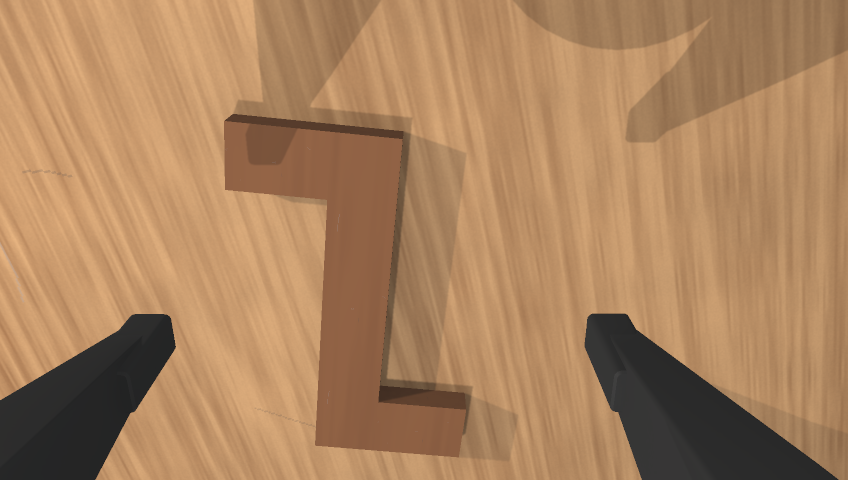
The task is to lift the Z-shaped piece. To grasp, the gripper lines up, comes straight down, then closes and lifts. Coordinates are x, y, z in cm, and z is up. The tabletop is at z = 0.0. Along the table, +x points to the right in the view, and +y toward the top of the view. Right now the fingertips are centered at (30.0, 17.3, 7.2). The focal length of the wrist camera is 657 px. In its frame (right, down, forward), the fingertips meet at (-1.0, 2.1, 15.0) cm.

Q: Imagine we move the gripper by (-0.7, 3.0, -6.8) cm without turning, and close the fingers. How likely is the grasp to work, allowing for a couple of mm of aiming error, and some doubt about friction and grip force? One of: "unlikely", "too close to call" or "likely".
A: unlikely

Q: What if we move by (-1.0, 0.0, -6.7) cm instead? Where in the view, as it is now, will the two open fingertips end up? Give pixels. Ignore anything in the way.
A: (216, 224) and (507, 224)

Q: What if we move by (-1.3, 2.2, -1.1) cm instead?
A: (120, 226) and (526, 225)
